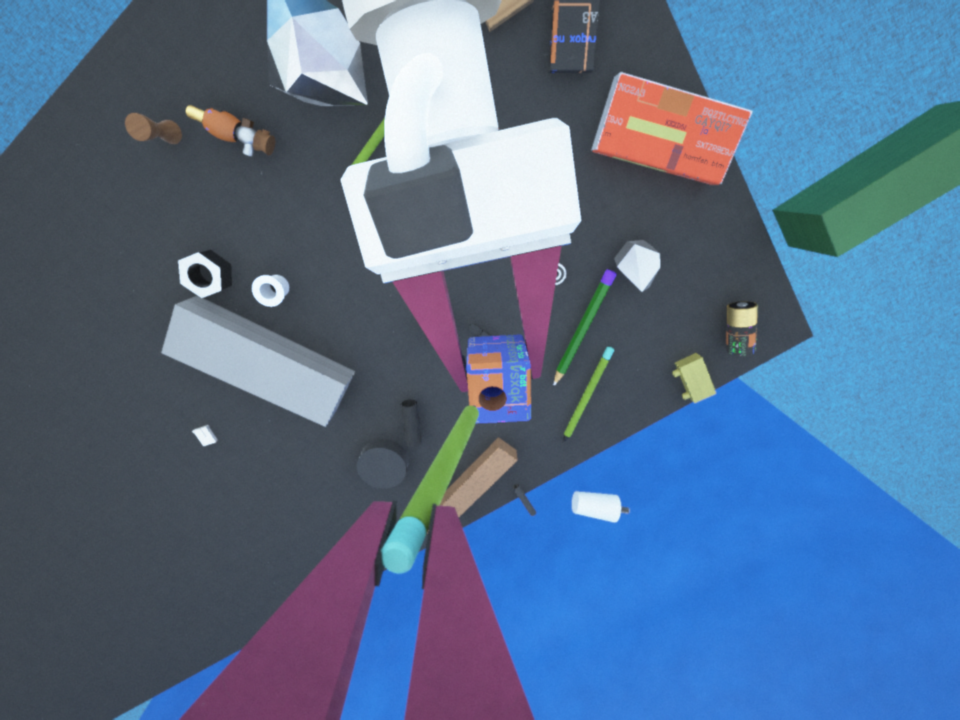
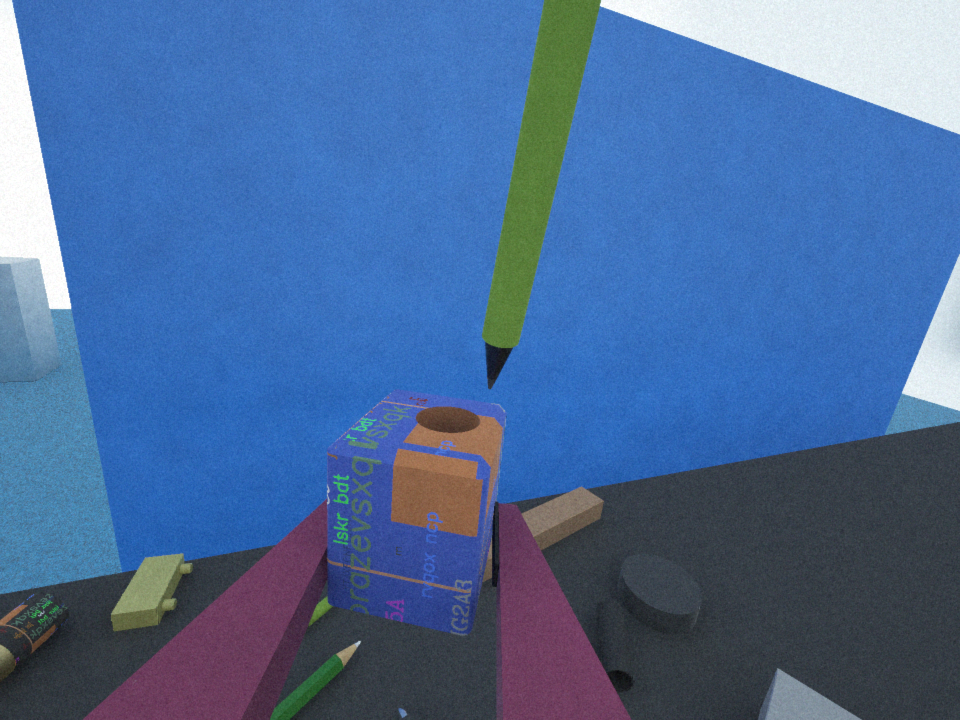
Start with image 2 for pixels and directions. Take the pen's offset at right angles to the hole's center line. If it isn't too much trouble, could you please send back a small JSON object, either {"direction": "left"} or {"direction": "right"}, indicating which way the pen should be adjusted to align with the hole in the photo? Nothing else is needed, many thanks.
{"direction": "left"}
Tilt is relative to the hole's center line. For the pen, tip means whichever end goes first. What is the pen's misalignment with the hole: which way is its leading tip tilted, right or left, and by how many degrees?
Left, 4 degrees
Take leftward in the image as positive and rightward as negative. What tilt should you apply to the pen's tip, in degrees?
-4°
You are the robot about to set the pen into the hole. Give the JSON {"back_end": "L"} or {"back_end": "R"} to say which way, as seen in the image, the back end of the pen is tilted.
{"back_end": "R"}
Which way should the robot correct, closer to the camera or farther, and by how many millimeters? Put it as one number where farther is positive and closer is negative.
+3.5 mm
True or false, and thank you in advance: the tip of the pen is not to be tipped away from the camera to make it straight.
True
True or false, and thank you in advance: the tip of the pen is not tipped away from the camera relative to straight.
False
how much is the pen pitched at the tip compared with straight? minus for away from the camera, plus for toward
-16°
